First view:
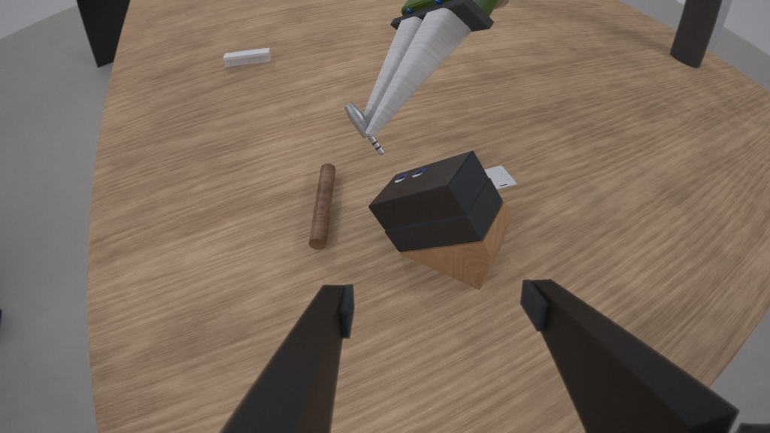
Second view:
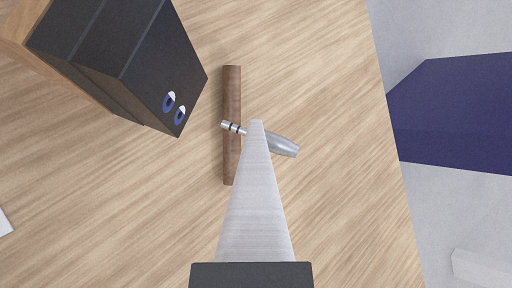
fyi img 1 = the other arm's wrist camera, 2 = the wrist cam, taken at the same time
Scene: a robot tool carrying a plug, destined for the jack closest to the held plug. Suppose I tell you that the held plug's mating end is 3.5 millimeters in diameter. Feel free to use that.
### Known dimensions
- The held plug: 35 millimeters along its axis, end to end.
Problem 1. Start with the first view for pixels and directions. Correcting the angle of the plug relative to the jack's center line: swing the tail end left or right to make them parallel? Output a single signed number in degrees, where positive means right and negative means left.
0.9
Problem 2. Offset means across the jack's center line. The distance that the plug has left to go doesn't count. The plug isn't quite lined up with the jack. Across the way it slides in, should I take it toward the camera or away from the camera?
away
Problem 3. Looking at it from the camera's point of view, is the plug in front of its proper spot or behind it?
front
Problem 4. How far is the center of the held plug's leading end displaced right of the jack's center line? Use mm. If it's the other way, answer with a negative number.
-1
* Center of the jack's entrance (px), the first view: [401, 177]
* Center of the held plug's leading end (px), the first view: [382, 154]
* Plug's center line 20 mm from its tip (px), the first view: [362, 125]
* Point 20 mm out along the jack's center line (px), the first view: [383, 150]
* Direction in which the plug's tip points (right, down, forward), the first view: [0.55, 0.76, 0.34]
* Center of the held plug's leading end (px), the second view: [221, 123]
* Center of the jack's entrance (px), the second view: [179, 115]
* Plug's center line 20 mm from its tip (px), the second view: [264, 139]
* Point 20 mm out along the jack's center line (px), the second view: [220, 131]
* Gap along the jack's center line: 19 mm
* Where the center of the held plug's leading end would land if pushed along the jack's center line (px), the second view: [182, 108]
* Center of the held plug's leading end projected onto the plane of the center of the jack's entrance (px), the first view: [400, 180]
